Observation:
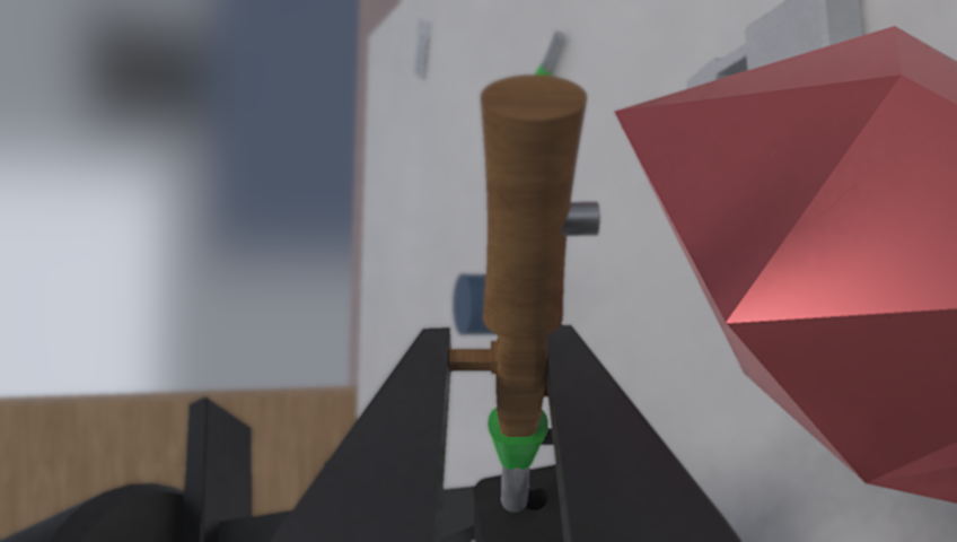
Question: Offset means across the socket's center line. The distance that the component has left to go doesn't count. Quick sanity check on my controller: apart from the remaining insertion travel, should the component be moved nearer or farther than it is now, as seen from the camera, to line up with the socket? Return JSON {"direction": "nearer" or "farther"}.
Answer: {"direction": "farther"}
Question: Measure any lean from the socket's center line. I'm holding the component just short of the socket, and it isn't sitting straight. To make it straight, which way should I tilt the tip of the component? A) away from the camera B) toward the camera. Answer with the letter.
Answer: B
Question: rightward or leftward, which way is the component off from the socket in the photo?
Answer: leftward
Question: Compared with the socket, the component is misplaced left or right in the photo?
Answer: Left
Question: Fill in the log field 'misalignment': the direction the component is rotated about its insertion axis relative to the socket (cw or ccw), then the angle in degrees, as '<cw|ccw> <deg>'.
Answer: cw 11
